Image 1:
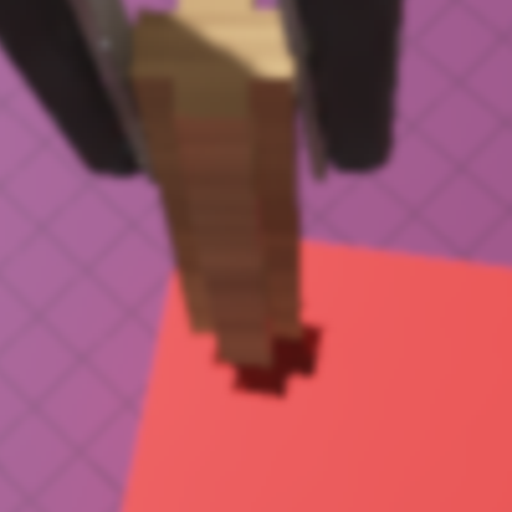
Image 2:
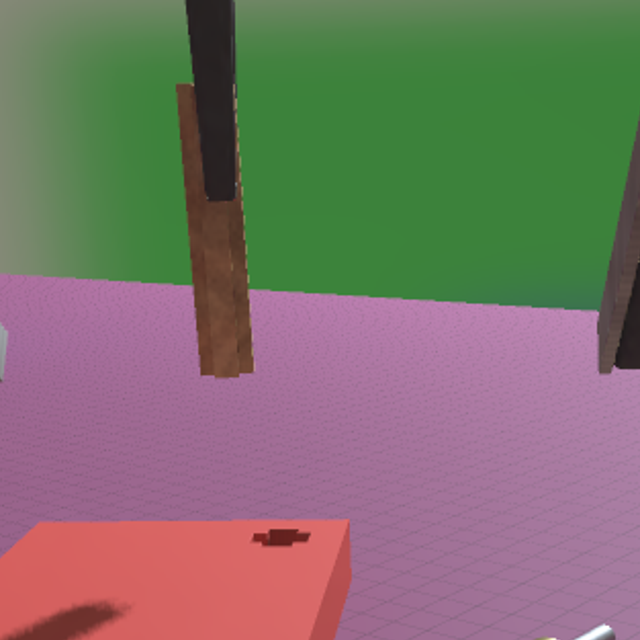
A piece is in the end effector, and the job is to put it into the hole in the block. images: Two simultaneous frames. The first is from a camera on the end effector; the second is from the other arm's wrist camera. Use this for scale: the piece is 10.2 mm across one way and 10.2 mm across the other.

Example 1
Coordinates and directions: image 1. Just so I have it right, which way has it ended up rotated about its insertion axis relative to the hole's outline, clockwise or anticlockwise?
Anticlockwise
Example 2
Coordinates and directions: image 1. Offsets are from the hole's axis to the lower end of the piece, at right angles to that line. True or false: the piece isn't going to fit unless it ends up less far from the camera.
False
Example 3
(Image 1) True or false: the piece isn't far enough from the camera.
True
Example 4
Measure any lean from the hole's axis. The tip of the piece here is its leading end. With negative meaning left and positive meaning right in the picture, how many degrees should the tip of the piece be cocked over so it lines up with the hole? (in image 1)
4°
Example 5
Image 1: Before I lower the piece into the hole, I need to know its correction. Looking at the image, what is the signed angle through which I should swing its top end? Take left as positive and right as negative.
4°
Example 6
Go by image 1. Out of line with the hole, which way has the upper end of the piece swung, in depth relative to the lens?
Toward the lens
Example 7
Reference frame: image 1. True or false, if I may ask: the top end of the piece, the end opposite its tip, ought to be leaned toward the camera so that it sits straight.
False
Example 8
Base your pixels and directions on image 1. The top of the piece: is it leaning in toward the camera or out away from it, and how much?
In toward the camera, 2 degrees
